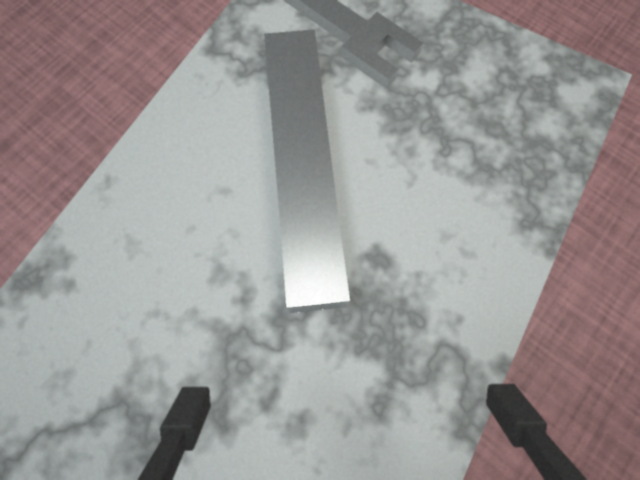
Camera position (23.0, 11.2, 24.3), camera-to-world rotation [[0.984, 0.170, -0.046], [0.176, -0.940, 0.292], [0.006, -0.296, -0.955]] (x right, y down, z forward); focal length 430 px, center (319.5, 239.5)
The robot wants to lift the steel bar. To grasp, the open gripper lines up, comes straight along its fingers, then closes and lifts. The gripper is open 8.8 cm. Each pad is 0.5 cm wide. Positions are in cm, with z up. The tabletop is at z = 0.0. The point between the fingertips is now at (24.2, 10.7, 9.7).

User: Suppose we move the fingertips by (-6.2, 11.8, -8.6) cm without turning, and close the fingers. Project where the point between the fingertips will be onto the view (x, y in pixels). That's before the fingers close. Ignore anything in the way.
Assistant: (266, 161)

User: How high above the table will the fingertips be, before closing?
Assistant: 1.1 cm

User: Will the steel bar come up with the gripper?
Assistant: Yes
